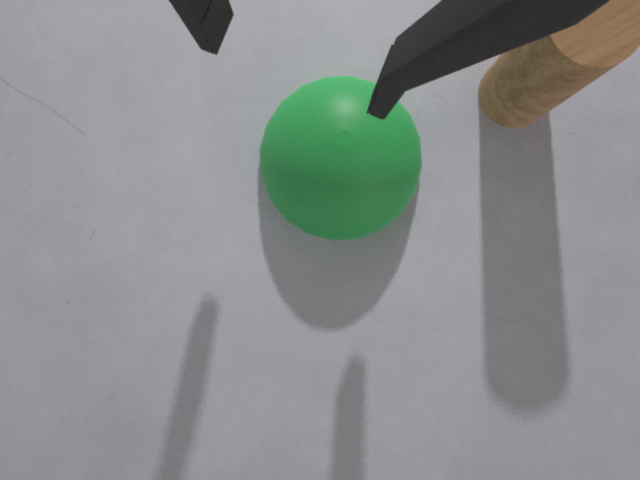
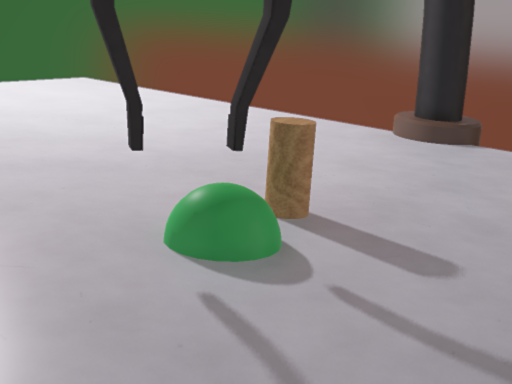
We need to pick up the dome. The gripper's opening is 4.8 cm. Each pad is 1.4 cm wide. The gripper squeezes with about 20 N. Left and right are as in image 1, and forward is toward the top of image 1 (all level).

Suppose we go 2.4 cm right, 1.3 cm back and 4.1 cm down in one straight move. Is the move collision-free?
No
